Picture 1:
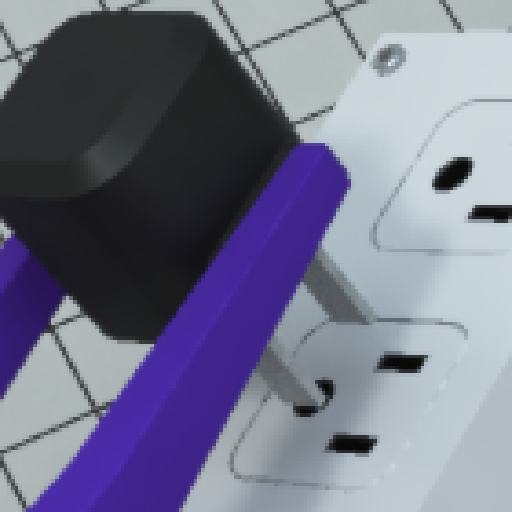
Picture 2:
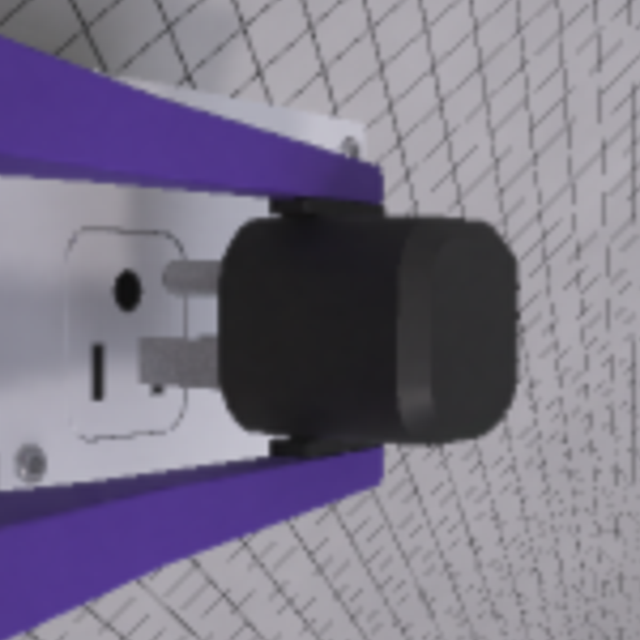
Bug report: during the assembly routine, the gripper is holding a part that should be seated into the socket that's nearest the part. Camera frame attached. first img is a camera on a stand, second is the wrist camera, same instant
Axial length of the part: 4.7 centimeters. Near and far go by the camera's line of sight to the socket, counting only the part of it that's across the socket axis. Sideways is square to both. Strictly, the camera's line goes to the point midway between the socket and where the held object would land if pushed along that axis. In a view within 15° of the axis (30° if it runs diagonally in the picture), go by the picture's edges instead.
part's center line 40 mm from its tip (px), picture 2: (424, 329)
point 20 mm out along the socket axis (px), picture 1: (255, 294)
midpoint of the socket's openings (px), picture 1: (347, 400)
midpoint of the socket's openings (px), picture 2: (128, 333)
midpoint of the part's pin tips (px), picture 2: (170, 320)
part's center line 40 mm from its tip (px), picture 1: (111, 131)
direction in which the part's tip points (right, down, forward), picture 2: [-0.92, -0.02, 0.39]
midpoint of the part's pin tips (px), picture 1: (302, 359)
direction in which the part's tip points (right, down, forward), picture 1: [0.45, 0.57, 0.69]
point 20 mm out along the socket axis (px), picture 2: (241, 335)
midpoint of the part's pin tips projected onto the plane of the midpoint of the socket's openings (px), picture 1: (337, 399)
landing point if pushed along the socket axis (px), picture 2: (128, 320)
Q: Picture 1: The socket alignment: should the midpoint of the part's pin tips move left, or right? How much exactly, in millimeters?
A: right, 1 mm
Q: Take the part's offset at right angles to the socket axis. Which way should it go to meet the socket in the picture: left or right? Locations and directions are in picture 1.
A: Right
